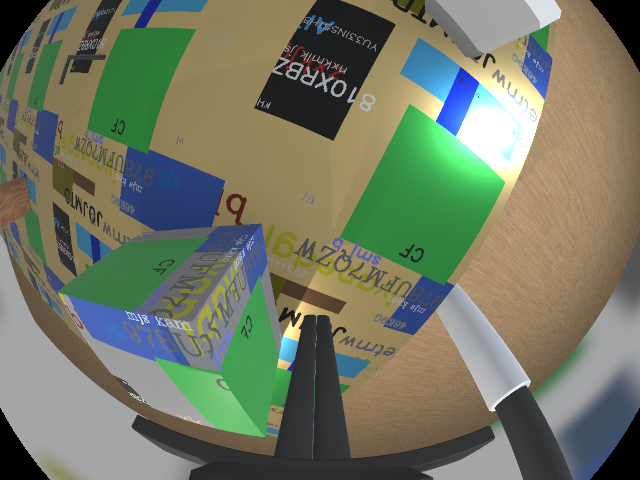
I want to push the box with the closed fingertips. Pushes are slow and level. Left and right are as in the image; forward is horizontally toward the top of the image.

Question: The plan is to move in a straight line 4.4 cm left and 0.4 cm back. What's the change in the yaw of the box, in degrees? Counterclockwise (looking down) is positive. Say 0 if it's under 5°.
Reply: 0

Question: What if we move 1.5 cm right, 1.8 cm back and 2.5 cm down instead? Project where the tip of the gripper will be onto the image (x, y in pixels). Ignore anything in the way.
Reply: [341, 312]

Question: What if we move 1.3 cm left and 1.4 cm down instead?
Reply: [295, 300]
